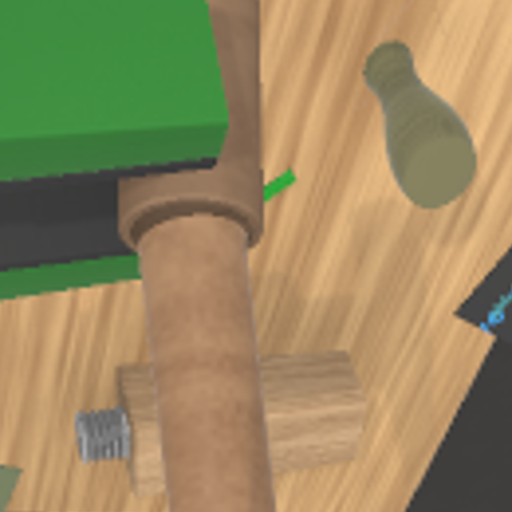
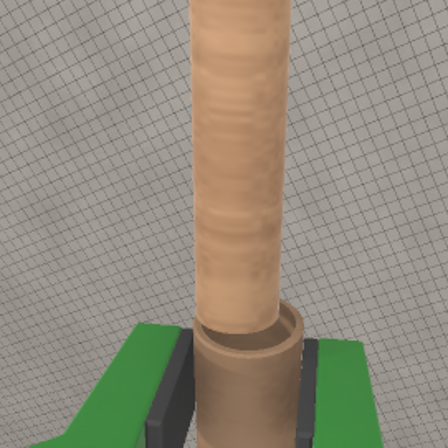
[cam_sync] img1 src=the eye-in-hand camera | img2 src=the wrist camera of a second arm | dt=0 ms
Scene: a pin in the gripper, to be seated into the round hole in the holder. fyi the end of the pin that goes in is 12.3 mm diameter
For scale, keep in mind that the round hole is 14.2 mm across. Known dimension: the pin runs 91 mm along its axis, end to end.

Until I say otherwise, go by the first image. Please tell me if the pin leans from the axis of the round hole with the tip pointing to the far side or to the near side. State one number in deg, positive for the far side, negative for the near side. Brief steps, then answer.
If it were straight, the pin would be seen about 65° from end-on
It's seen about 65° from end-on
Its rear end leans 65 - 65 = 0°
So: 0

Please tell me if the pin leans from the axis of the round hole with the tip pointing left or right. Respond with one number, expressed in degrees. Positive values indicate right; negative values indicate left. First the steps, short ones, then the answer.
Tip at [191, 242]
30 mm back along its center line: [221, 506]
If it were straight, that would be at [198, 507]
The difference has a component of 23.9 px right
At about 8.76 px/mm, that's 23.9 / 8.76 = 2.7 mm
Its rear end leans asin(2.7 / 30) = 5° that way, so its tip points left
So: -5

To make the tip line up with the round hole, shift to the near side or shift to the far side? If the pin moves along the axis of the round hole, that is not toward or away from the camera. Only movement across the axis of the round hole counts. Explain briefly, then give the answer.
The first image: tip at [191, 242], round hole at [191, 234]
The second image: tip at [237, 312], round hole at [248, 321]
Let g be the gap along the axis, d the offset away from the first image's camera, and s the offset to the right in the first image
s ≈ 0.0 mm
In the first image it looks 0.8 mm out along the axis: 0.9 g + 0.43 d = 0.8
In the second image it looks -1.7 mm across the axis (right is positive): 1.0 d - 0.04 s = -1.7
Solving: g = 1.7 mm, d = -1.7 mm
So: far side
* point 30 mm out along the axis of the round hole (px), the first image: [197, 496]
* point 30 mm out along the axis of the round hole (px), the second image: [251, 133]
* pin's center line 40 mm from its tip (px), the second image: [240, 32]
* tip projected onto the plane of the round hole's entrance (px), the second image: [237, 321]
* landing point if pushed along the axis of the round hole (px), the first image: [191, 226]

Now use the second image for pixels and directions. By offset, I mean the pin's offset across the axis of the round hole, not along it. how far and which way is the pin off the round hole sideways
1.7 mm left

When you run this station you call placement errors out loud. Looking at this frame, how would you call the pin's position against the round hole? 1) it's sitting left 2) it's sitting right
1
